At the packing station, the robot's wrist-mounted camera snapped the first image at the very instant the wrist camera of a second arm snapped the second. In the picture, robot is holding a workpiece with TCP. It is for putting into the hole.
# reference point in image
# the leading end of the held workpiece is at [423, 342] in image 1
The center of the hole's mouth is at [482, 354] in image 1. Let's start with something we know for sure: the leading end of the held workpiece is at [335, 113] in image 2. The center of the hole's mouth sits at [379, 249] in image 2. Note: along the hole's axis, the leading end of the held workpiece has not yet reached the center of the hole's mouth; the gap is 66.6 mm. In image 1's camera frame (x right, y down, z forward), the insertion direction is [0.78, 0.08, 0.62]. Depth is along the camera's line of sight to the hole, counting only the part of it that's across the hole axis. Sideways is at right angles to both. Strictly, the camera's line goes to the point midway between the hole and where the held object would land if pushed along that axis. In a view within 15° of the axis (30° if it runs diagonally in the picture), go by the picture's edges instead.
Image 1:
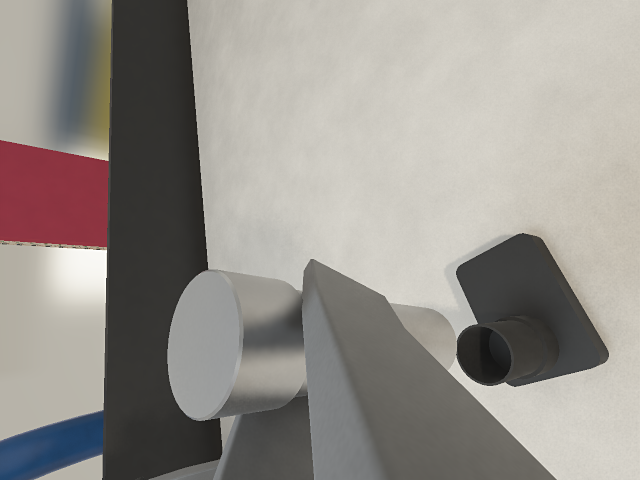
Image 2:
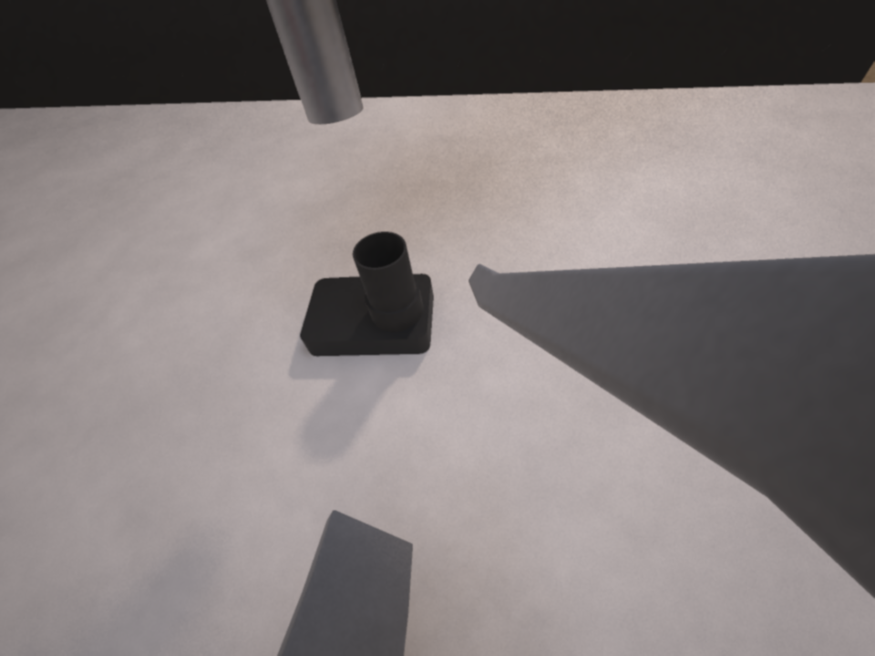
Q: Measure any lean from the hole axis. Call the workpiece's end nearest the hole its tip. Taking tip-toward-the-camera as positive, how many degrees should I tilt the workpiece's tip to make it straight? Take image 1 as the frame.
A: 8 degrees
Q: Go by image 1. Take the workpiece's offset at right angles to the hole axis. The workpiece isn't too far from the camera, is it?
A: No, it isn't.
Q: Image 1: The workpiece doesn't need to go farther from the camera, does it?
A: Yes, it does.
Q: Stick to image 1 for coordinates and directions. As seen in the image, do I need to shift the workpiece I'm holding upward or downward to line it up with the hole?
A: downward
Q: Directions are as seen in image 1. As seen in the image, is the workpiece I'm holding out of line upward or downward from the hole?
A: upward
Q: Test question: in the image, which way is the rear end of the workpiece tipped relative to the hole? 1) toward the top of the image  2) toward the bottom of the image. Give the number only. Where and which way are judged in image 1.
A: 1
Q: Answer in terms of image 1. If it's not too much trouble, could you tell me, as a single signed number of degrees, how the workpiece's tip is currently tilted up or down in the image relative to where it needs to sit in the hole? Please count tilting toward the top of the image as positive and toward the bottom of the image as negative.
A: -4°
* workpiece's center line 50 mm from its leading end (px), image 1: [331, 341]
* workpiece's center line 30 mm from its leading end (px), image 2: [311, 33]
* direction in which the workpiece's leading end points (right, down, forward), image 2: [0.15, 0.70, 0.70]
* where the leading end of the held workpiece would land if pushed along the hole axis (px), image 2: [370, 230]
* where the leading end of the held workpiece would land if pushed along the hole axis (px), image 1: [506, 329]
